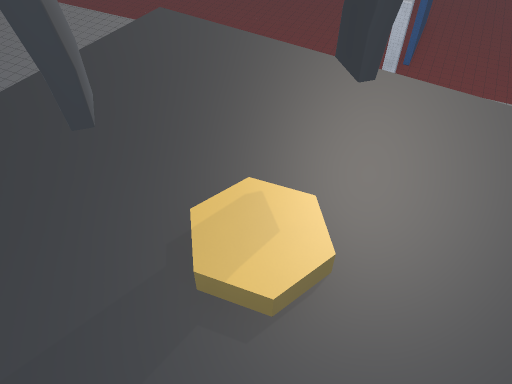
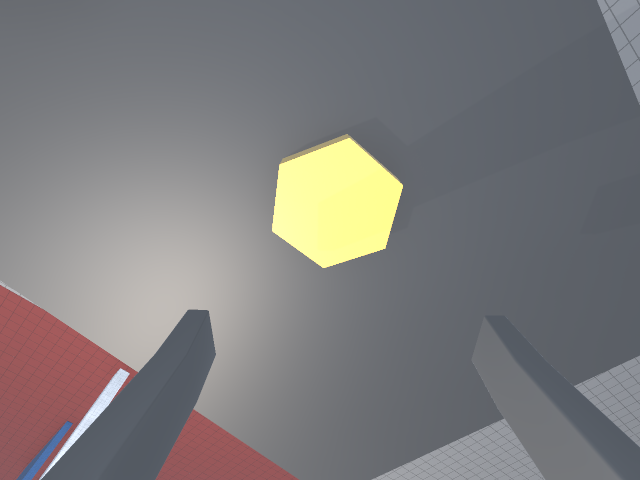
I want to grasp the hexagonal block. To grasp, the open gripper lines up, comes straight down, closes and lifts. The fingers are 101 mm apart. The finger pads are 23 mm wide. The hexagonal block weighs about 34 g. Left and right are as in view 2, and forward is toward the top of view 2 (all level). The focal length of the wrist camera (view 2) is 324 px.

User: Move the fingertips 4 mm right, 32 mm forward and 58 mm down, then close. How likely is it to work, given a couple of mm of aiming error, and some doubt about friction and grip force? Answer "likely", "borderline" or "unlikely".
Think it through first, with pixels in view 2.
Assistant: Open fingertips: (246, 204) and (448, 208)
Their height above the table: 6 mm
Way in: clear.
The fingers overlap it by 7 mm from their tips.
Width at the pads: 59 mm
Once gripped, the pads press on it about 5° from head-on.
Weight: about 34 g
Center of mass: (334, 204), 1 mm horizontally from the middle of where it's gripped
The pads can hold that.
Answer: likely
